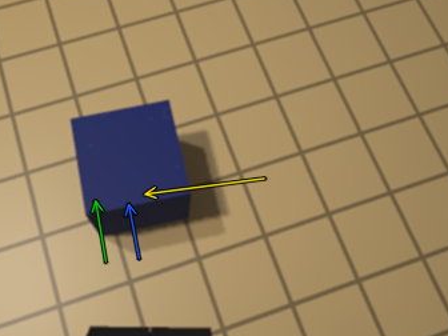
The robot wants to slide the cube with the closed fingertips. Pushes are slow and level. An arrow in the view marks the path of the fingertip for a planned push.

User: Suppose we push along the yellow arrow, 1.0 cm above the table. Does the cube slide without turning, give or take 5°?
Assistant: No
